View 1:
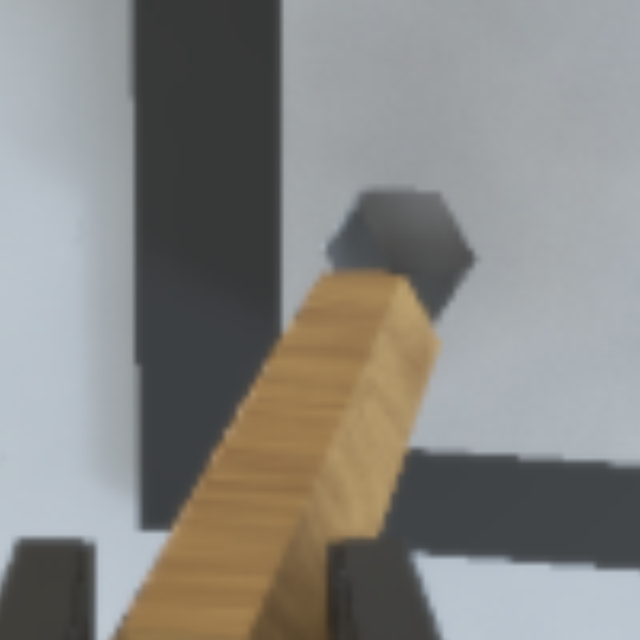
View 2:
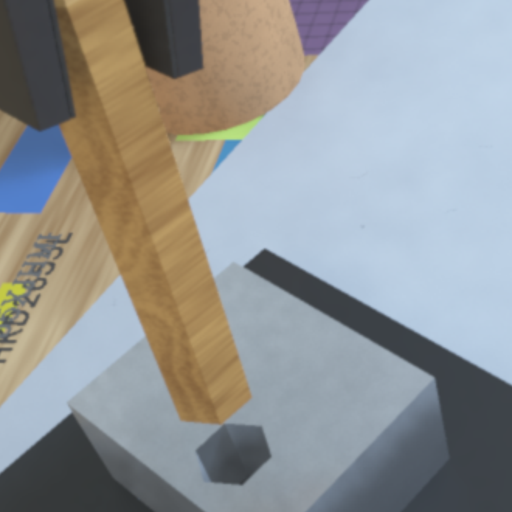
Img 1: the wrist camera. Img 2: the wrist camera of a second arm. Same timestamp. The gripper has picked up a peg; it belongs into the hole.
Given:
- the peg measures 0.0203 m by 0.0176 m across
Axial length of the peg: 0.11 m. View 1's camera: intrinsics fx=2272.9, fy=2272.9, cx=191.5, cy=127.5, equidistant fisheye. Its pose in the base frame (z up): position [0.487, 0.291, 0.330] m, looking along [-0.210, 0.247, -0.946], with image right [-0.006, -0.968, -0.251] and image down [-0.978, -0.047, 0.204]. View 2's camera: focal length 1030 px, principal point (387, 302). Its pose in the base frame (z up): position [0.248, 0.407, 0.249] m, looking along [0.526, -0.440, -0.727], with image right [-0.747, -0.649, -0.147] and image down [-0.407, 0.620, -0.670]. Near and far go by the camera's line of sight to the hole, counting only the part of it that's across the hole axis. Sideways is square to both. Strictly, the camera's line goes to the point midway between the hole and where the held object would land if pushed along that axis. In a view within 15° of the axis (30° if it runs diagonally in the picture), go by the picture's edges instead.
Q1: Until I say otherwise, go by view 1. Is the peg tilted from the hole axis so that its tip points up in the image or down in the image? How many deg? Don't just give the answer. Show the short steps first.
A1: Tip at (362, 336)
50 mm back along its center line: (300, 476)
If it were straight, that would be at (277, 474)
The difference has a component of 0.0 px down in the image
At about 8.81 px/mm, that's 0.0 / 8.81 = 0.0 mm
Its tail end leans asin(0.0 / 50) = 0° that way
=> 0 degrees

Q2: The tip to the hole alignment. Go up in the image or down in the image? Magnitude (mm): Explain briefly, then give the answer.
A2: Tip at (362, 336), hole at (399, 255)
Gap along the axis ≈ 27.2 mm
Pushed straight in, it lands at (398, 279)
Its miss has a component of 24.1 px down in the image
Scale that way ≈ 7.01 px/mm
Offset = 24.1 / 7.01 = 3.4 mm
=> 3.4 mm up

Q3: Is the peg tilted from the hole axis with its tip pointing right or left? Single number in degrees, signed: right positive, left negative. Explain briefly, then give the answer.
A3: Tip at (362, 336)
50 mm back along its center line: (300, 476)
If it were straight, that would be at (277, 474)
The difference has a component of 23.4 px right
At about 9.29 px/mm, that's 23.4 / 9.29 = 2.5 mm
Its tail end leans asin(2.5 / 50) = 3° that way, so its tip points left
=> -3

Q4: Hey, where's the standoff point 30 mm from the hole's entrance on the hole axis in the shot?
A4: (359, 317)

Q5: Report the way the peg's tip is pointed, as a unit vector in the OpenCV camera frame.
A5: [0.20, -0.21, 0.96]

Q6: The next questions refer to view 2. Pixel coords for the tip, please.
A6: (213, 397)

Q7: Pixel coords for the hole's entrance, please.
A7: (233, 453)

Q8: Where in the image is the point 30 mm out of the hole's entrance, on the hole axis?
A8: (201, 383)

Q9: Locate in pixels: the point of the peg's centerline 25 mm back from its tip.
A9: (187, 326)

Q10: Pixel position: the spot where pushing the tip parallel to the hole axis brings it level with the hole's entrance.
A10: (241, 460)

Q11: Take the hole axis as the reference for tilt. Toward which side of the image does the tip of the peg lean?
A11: Left

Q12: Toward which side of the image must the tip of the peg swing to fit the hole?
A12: Right

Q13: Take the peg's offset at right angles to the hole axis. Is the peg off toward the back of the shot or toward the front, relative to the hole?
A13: Toward the front

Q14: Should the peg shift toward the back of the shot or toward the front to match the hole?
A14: Toward the back
